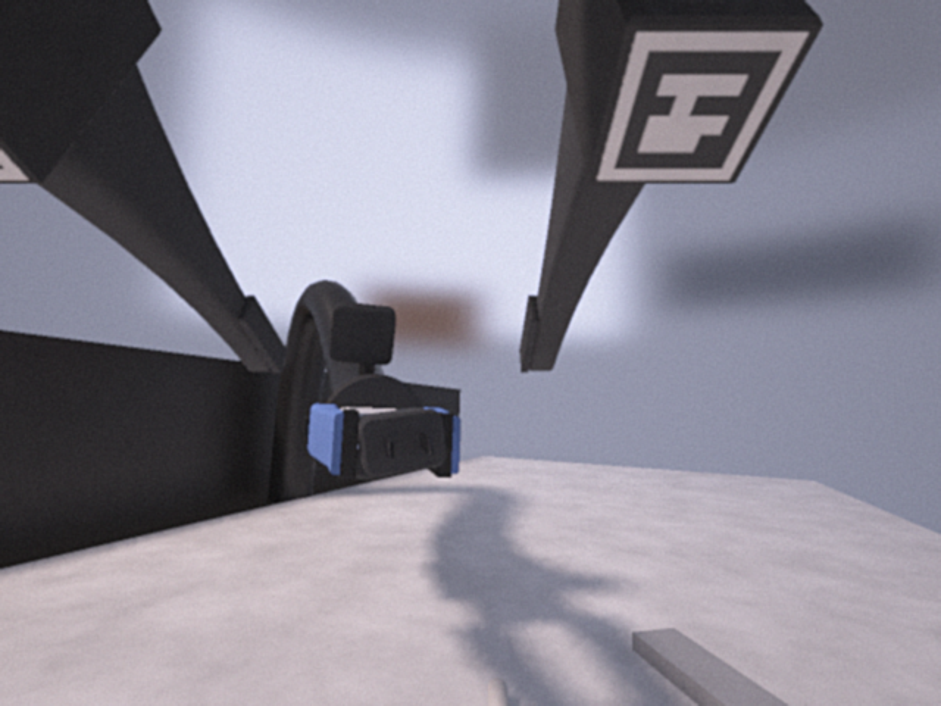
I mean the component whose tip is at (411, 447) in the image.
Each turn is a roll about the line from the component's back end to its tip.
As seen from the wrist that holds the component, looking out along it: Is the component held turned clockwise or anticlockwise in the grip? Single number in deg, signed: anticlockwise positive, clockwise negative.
-10
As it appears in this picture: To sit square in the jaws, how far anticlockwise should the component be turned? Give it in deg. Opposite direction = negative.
-10
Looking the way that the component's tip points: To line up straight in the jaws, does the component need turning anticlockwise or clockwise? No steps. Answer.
anticlockwise
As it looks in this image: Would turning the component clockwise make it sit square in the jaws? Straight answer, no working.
yes
